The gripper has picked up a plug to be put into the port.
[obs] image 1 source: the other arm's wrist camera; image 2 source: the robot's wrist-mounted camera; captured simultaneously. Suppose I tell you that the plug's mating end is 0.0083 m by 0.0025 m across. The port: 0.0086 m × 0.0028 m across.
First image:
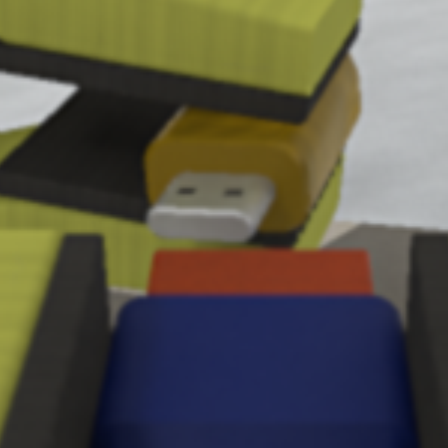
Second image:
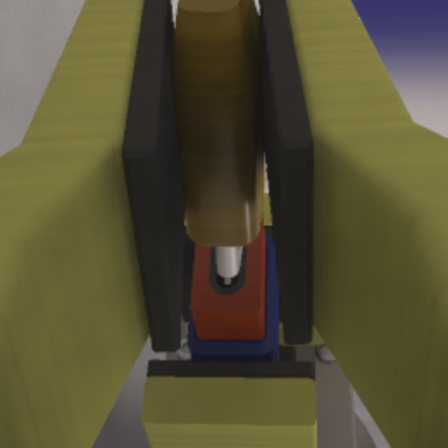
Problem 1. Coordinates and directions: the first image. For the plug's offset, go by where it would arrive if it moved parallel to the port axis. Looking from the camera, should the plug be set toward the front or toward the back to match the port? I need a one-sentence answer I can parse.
It should be set toward the back.
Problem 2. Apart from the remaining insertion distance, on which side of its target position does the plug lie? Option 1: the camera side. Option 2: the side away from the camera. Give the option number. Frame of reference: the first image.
1
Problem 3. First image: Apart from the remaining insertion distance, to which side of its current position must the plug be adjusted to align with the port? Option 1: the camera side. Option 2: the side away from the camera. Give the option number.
2
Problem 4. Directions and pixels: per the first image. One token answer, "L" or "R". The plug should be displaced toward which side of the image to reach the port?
R
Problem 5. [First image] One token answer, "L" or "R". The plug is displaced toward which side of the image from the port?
L
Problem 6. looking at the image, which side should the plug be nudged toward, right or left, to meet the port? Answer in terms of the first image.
right
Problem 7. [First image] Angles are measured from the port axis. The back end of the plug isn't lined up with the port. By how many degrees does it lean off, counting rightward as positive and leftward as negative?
+14°
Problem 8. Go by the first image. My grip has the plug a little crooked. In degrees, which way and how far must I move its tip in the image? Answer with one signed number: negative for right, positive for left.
-14°
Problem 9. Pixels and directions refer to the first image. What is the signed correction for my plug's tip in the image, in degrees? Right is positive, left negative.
14°
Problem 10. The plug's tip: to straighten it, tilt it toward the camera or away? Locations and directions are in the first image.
Toward, by 2°.
